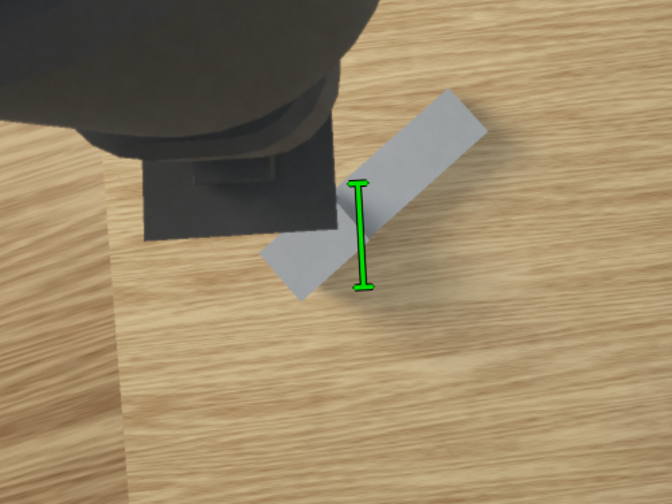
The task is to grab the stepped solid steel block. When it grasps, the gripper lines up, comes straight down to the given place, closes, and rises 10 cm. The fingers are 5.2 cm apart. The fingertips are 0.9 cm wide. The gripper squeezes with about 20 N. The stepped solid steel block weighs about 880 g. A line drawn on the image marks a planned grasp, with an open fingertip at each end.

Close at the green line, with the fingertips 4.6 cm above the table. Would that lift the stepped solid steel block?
No.
